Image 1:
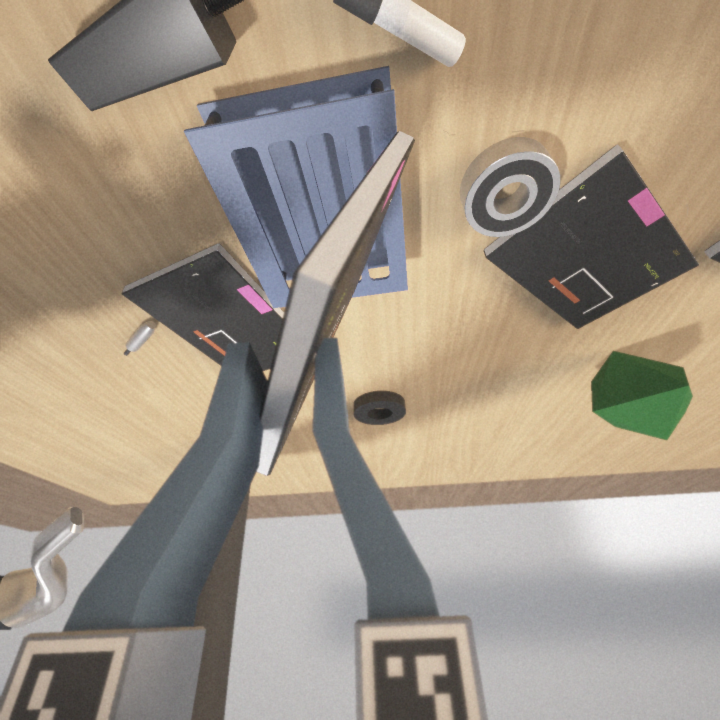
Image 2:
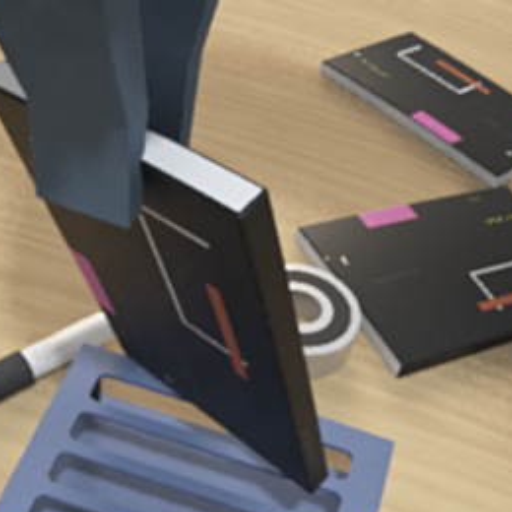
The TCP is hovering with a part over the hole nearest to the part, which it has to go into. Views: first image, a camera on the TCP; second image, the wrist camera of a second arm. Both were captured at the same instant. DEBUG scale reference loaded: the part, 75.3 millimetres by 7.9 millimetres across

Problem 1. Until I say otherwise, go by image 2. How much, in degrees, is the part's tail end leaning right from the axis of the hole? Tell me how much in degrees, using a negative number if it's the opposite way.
-16
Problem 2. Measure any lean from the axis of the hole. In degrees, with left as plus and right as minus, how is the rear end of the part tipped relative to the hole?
+16°
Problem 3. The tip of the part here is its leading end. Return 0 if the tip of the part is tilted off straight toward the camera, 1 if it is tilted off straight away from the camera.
1
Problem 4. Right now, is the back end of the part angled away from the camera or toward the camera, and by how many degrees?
Toward the camera, 11 degrees
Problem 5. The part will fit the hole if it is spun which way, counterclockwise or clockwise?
counterclockwise
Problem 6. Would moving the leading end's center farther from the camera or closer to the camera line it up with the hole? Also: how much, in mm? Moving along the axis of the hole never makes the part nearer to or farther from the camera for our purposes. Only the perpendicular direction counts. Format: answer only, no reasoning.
0.8 mm closer
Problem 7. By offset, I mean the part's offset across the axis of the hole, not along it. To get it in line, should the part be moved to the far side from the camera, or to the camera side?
To the camera side, 0.8 mm.
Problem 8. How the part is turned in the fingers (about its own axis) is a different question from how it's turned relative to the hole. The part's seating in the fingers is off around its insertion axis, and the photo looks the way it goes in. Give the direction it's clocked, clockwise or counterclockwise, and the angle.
clockwise, 22°
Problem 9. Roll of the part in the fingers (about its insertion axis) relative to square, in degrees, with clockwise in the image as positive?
22°
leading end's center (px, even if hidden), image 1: (372, 223)
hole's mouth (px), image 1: (370, 217)
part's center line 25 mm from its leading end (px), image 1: (360, 247)
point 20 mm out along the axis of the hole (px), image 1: (373, 245)
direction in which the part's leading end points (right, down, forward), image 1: [0.23, -0.66, 0.72]
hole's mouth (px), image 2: (220, 424)
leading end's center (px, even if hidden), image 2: (220, 410)
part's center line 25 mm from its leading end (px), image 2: (202, 363)
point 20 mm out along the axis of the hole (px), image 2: (229, 380)
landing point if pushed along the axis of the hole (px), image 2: (218, 422)
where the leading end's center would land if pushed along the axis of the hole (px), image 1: (372, 215)
